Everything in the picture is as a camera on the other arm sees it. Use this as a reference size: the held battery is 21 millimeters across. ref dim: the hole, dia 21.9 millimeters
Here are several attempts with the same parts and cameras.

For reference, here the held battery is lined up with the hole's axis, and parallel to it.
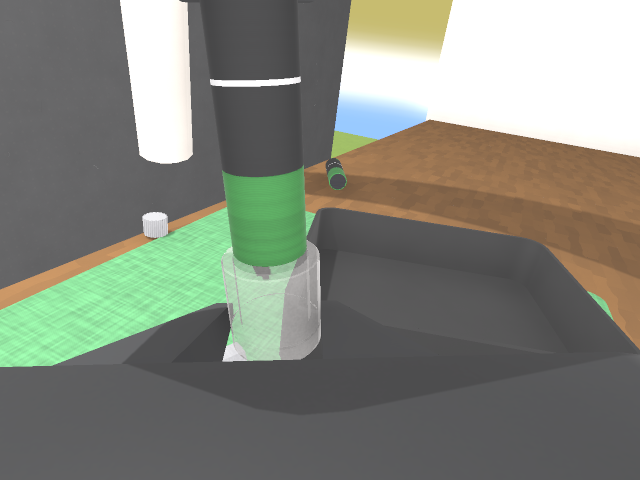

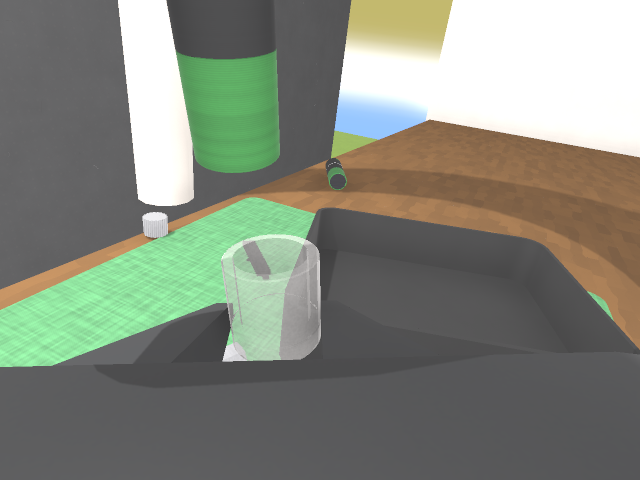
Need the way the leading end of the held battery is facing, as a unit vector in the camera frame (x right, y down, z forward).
[-0.03, 0.79, 0.61]

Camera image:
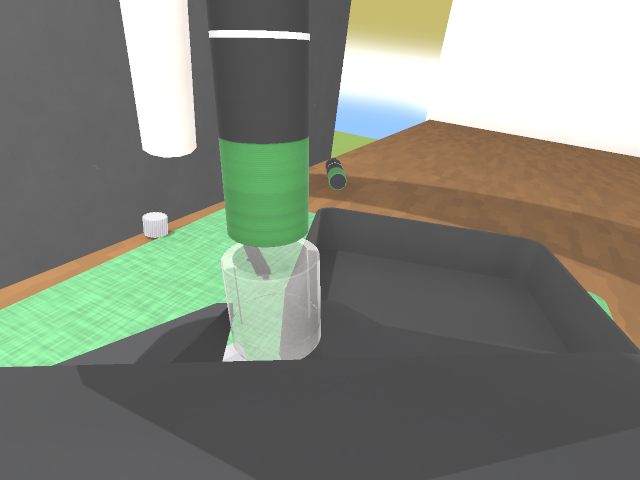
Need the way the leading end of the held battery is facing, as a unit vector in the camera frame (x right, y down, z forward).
[-0.02, 0.90, 0.44]

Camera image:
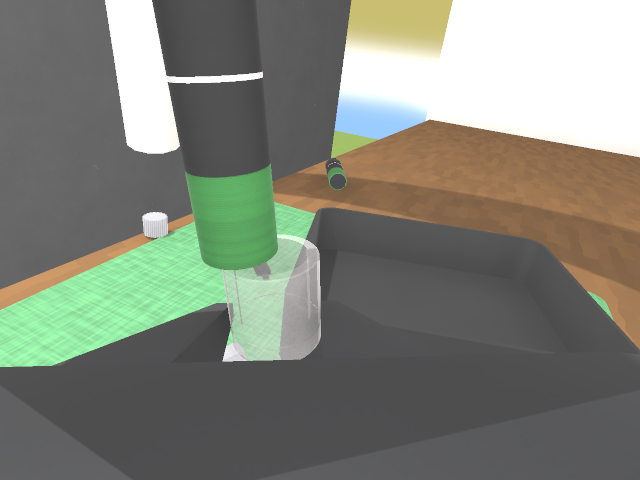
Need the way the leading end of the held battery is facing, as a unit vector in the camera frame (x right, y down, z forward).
[0.03, 0.89, 0.45]

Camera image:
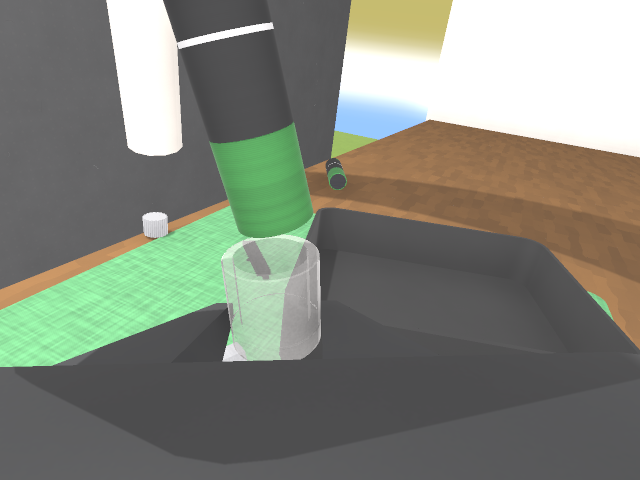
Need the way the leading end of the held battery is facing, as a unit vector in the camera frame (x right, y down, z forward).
[0.19, 0.86, 0.47]

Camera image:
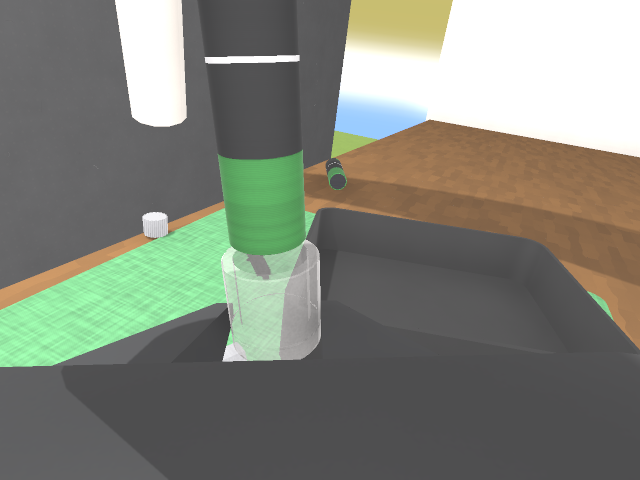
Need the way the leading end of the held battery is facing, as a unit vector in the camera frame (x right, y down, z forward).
[0.02, 0.90, 0.44]

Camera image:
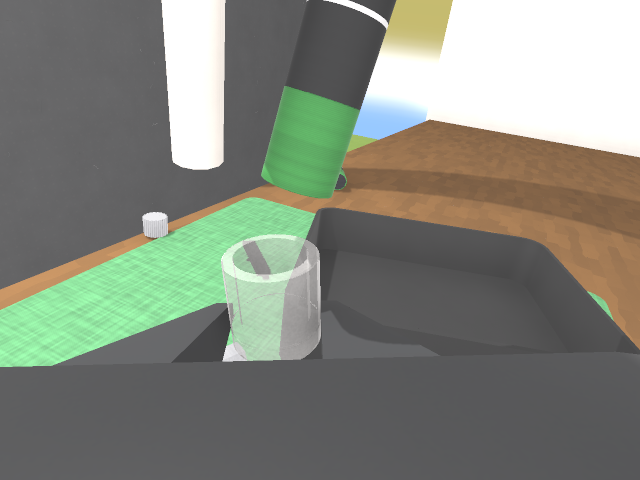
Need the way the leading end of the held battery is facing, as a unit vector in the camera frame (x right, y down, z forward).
[-0.30, 0.90, 0.31]

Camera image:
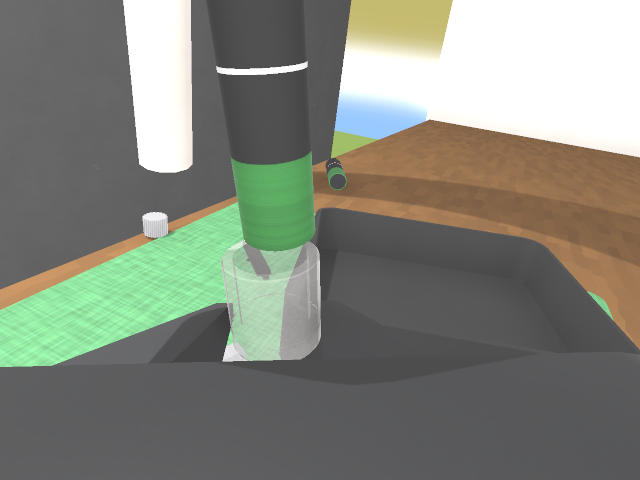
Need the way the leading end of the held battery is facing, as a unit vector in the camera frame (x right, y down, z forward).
[0.04, 0.86, 0.51]
